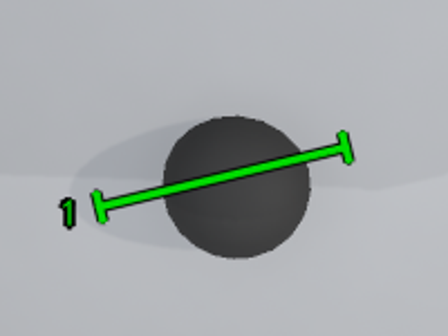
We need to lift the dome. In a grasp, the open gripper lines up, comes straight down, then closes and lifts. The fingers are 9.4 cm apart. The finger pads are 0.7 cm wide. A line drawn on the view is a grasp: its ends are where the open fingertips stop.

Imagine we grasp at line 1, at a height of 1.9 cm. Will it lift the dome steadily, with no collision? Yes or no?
No
